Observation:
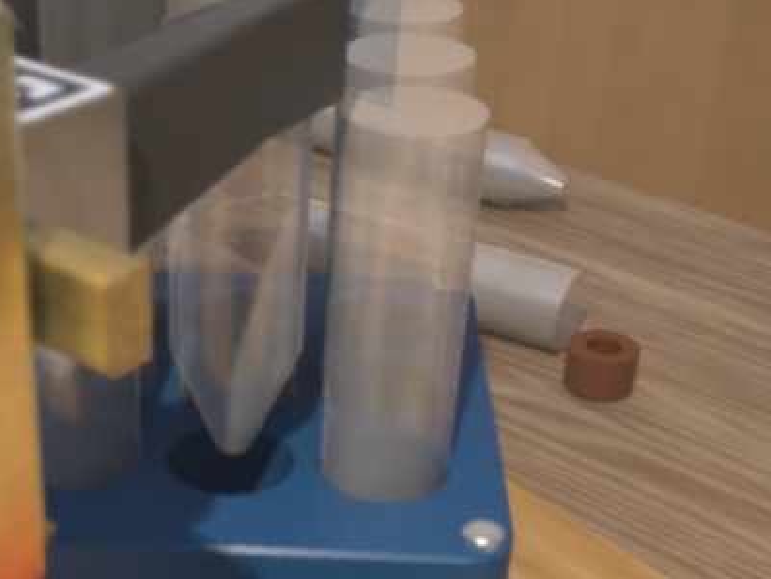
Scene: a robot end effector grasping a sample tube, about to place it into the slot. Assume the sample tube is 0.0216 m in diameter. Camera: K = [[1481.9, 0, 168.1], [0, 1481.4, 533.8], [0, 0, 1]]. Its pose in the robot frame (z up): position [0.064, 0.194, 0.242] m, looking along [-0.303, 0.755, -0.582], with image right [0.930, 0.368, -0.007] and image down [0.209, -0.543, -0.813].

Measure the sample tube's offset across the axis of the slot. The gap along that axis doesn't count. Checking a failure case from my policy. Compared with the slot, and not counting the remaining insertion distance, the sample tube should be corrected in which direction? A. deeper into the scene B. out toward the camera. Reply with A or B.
A
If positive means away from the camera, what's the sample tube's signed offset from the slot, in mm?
-2.1 mm
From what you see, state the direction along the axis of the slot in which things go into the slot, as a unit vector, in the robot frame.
[0.00, 0.00, -1.00]
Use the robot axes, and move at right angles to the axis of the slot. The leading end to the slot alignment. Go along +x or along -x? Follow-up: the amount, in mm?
-x, 1.3 mm
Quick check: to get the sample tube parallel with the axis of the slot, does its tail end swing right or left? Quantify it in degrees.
0°
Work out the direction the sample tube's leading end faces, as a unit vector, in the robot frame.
[0.00, 0.00, -1.00]
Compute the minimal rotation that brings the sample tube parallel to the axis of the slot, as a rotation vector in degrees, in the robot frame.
[0, 0, 0]
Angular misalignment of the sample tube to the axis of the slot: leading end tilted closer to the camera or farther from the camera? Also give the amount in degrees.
0°
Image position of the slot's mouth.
(229, 459)
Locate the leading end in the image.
(233, 445)
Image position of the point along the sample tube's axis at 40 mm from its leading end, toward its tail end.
(238, 226)
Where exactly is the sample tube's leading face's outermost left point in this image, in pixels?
(217, 445)
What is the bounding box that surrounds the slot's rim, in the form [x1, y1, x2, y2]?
[165, 425, 294, 495]
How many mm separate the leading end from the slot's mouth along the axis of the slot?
4.3 mm
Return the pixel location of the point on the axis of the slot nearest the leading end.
(230, 438)
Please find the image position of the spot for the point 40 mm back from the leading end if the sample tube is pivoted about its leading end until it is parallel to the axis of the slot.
(238, 226)
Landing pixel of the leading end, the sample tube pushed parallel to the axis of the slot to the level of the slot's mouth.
(233, 466)
